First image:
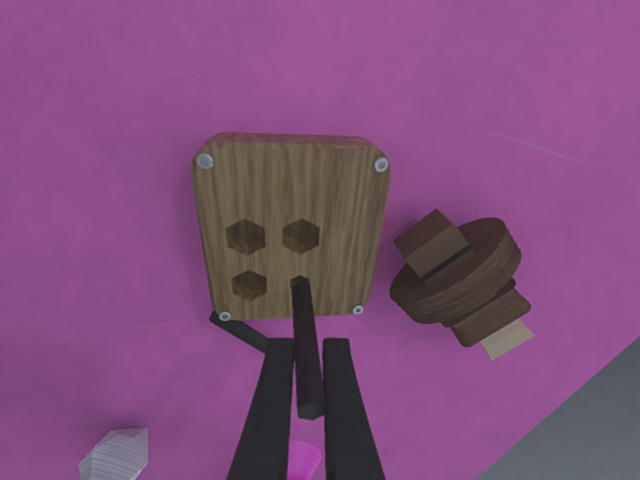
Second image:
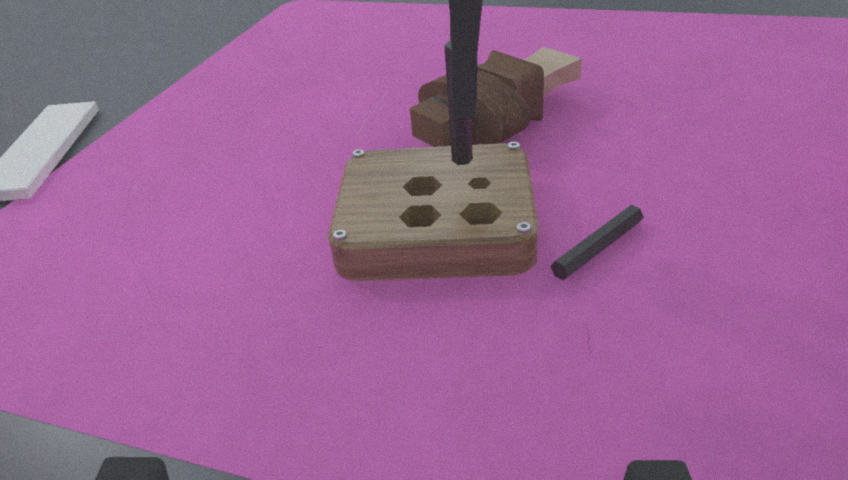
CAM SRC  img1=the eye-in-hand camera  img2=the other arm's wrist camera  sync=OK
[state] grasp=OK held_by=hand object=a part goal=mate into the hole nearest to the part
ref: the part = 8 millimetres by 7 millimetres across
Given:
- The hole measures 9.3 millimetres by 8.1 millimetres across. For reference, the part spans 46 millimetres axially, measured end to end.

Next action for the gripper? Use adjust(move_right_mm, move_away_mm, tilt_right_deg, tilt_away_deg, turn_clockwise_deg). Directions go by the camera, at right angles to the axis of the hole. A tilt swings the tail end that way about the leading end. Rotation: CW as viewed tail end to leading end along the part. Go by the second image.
adjust(6.2, 0.3, 0, 1, 5)
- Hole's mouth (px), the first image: (299, 284)
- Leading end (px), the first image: (301, 289)
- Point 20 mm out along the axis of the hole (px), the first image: (303, 319)
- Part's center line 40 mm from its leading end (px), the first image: (309, 389)
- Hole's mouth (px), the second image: (479, 183)
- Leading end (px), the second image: (462, 160)
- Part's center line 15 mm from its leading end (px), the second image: (460, 124)
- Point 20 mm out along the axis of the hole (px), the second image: (477, 137)
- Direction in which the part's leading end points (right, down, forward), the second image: [0.08, 0.78, 0.62]
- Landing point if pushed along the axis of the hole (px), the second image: (463, 184)
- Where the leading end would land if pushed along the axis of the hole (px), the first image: (299, 271)
